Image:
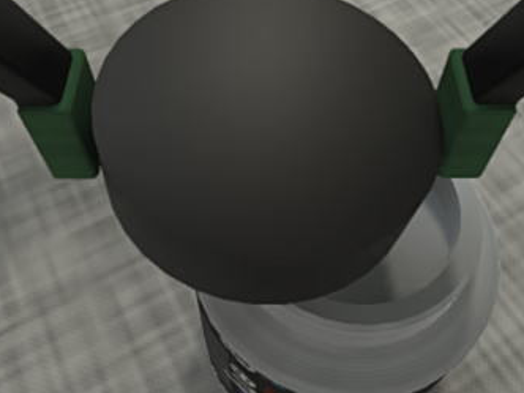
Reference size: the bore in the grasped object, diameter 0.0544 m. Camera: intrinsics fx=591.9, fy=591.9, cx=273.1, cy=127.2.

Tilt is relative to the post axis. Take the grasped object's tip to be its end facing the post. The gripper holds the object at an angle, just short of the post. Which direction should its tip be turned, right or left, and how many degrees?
Right, 4.5 degrees

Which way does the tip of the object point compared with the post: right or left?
Left

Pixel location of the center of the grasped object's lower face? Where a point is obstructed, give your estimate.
(263, 153)

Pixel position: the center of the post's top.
(354, 200)

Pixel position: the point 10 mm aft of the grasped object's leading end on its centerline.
(268, 122)

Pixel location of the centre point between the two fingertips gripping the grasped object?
(268, 147)

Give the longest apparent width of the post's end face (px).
254

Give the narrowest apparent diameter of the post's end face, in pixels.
217

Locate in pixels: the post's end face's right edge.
(479, 221)

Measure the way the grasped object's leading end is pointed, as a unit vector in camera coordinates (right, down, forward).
[-0.11, 0.58, 0.81]

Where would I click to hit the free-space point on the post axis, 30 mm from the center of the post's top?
(380, 110)

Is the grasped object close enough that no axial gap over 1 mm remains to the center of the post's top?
No

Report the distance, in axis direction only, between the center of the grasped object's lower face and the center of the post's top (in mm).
12.9

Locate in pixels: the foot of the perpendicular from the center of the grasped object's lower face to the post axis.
(364, 166)

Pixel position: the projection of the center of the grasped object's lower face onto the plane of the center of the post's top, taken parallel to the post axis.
(262, 187)
